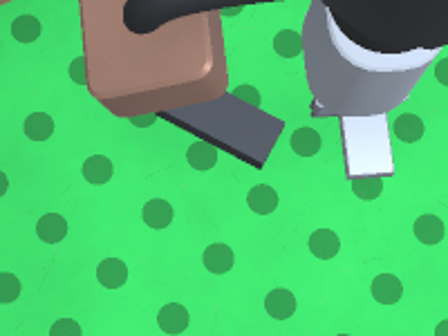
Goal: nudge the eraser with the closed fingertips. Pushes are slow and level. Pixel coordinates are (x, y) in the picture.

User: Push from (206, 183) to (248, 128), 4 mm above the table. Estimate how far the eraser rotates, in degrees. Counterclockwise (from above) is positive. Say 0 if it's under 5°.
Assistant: 33
